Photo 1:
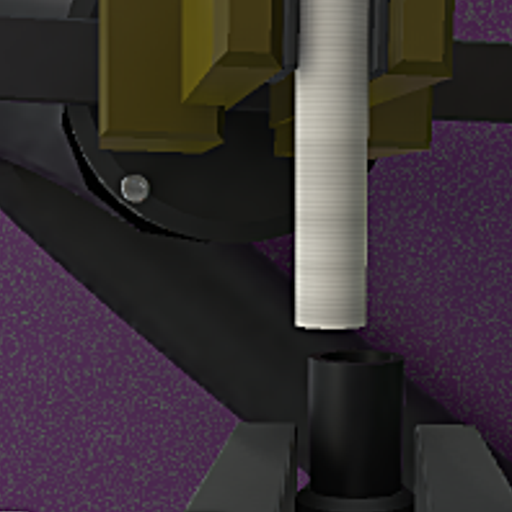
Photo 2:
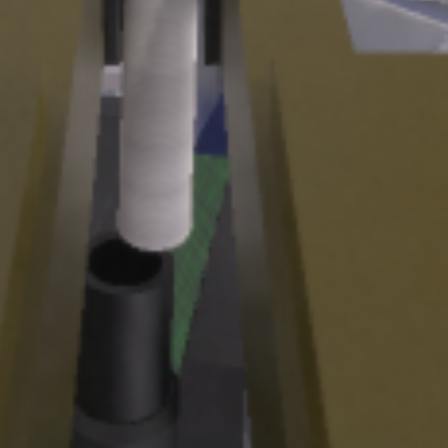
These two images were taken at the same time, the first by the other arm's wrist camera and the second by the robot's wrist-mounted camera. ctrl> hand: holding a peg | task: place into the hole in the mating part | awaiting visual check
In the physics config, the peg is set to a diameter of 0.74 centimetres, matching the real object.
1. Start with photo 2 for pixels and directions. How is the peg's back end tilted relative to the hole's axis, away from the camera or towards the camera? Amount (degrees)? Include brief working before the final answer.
Leading end at [154, 226]
20 mm back along its center line: [159, 47]
If it were straight, that would be at [159, 46]
The difference has a component of 1.9 px towards the camera
At about 4.87 px/mm, that's 1.9 / 4.87 = 0.4 mm
Its back end leans asin(0.4 / 20) = 1° that way, so its leading end points away from the camera
=> towards, 1°

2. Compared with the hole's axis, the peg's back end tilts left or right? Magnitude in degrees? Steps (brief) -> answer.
Leading end at [154, 226]
20 mm back along its center line: [159, 47]
If it were straight, that would be at [159, 46]
The difference has a component of 0.1 px left
At about 10.06 px/mm, that's 0.1 / 10.06 = 0.0 mm
Its back end leans asin(0.0 / 20) = 0° that way
=> 0°
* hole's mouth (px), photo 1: [357, 356]
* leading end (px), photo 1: [331, 324]
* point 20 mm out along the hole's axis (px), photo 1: [359, 167]
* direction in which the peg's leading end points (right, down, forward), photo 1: [-0.01, 0.98, 0.19]
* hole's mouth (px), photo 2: [124, 261]
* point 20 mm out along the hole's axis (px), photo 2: [128, 81]
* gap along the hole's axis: 3.6 mm
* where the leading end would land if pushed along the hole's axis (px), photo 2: [153, 258]
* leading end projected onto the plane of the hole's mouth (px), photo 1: [330, 357]

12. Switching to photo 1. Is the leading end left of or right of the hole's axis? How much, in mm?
left, 2.8 mm
